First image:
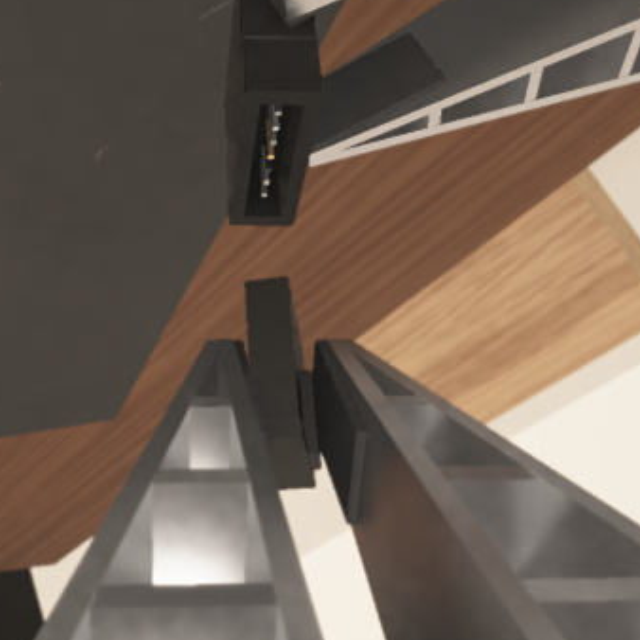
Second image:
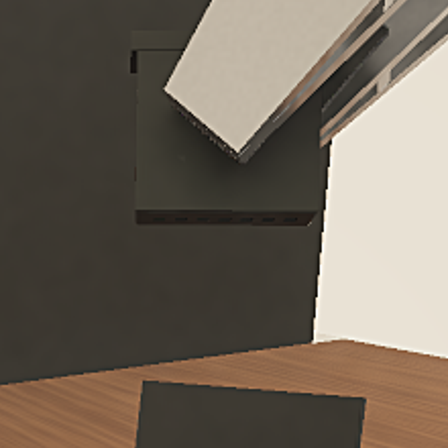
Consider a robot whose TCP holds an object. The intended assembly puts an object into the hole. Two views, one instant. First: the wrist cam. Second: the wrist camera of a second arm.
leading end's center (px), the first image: [276, 316]
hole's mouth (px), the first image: [271, 165]
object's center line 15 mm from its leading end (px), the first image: [283, 430]
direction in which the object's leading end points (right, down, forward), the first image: [-0.02, -0.93, 0.37]
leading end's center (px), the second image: [224, 219]
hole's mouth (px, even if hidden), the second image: [254, 393]
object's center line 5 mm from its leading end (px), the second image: [225, 174]
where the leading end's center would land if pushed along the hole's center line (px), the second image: [204, 389]
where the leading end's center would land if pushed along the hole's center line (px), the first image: [268, 195]
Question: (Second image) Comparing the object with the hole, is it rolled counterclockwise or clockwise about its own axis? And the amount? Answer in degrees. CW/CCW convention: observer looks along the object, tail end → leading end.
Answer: counterclockwise, 14°
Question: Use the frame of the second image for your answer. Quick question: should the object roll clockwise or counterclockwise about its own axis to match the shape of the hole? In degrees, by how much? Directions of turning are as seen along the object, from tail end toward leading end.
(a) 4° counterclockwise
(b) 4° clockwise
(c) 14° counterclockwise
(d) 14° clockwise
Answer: d
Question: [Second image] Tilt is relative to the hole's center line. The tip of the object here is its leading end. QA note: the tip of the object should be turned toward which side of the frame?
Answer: Left
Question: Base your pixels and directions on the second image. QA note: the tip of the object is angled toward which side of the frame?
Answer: Right
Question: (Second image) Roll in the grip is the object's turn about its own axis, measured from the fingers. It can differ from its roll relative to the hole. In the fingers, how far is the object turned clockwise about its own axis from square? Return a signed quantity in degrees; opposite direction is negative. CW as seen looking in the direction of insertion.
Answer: -14
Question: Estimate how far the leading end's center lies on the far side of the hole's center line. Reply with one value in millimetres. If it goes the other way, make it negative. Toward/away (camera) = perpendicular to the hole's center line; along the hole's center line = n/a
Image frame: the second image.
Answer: 0.6
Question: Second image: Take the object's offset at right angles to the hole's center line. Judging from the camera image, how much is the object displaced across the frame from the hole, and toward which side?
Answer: 5.8 mm toward the left
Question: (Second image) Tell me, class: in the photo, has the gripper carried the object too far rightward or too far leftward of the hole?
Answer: It has carried it too far leftward.
